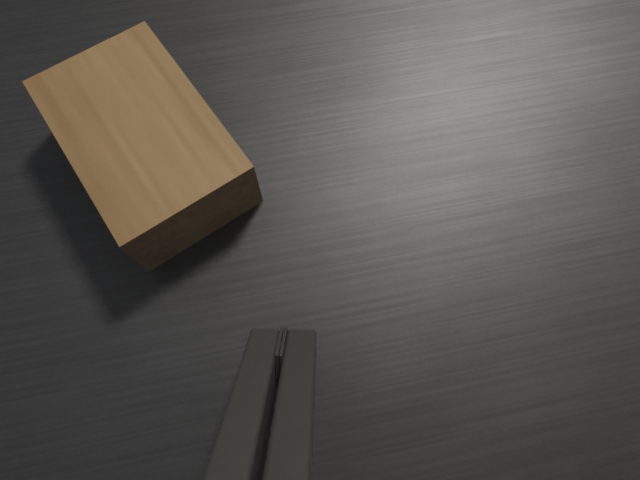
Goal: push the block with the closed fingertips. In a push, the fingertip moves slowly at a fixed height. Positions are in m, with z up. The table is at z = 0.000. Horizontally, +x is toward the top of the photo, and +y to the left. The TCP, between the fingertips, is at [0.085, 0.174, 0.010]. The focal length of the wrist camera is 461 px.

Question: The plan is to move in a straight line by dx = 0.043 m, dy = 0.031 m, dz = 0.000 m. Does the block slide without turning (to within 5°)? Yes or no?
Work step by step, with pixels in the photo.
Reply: The push goes from [284, 344] to [182, 198].
In the photo, it goes mostly up.
The center of mass is at [146, 143].
The push's line passes through the center of mass.
Pushing up, through the center of mass, slides it with almost no turn.
Answer: Yes

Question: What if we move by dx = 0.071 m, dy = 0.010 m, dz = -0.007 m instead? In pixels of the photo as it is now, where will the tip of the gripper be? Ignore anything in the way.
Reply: [262, 130]

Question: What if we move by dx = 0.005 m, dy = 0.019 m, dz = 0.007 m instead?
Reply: [208, 318]

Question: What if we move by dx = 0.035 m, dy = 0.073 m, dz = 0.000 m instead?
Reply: [36, 222]
